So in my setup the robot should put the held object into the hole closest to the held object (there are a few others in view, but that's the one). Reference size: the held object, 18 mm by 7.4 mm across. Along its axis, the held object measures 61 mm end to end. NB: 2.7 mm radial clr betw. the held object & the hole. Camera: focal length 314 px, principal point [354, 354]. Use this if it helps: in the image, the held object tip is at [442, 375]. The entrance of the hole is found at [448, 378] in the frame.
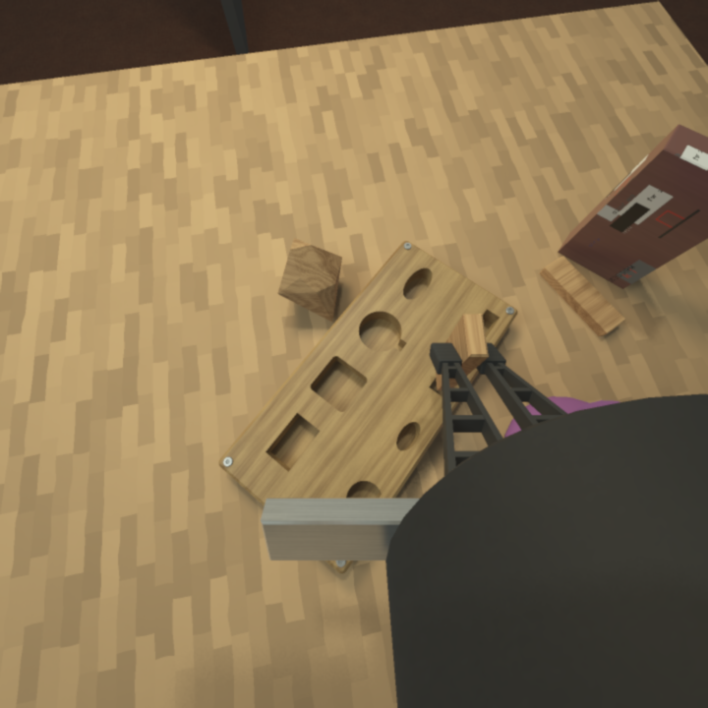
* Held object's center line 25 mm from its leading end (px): [453, 361]
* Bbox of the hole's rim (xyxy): [428, 357, 467, 400]
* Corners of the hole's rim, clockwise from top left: [449, 357], [467, 369], [446, 400], [428, 387]
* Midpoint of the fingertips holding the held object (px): [460, 349]
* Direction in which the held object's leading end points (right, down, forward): [0.05, 0.33, 0.94]
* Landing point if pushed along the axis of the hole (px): [436, 380]
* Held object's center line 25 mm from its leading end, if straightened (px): [455, 363]
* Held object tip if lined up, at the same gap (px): [454, 373]
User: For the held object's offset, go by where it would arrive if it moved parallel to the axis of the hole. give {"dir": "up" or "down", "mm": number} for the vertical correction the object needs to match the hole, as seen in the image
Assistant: {"dir": "up", "mm": 1.0}
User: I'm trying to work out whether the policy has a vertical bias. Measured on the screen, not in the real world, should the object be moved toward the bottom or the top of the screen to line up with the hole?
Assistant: Top
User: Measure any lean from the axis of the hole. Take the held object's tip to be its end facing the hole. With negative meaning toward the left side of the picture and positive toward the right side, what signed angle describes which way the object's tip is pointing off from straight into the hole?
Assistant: +3°
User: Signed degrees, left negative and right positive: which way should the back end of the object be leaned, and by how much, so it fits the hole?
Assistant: +3°
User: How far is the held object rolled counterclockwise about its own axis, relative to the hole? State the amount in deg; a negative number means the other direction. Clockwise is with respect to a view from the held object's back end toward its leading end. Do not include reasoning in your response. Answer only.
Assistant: 37
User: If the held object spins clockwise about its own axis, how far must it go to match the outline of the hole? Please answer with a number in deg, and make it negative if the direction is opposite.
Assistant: 37
